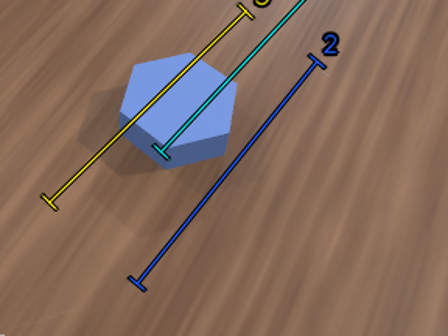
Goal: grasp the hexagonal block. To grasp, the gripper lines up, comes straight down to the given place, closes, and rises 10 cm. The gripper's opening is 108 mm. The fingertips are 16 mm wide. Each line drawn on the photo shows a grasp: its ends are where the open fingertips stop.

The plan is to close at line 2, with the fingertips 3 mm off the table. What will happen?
It slips out as the fingers close.
